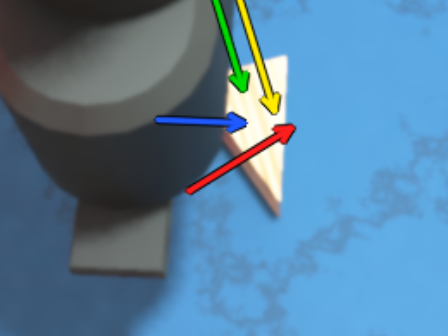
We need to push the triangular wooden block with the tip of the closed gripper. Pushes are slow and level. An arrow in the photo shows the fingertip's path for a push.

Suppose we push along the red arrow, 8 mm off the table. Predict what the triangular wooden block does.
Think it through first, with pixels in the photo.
The push goes from (188, 191) to (291, 128).
In the photo, it goes mostly right.
The center of mass is at (252, 121).
The push's line passes below the center of mass.
Pushing right, below the center of mass, turns it counterclockwise.
Answer: It slides, and turns counterclockwise by about 55° (seen from above).
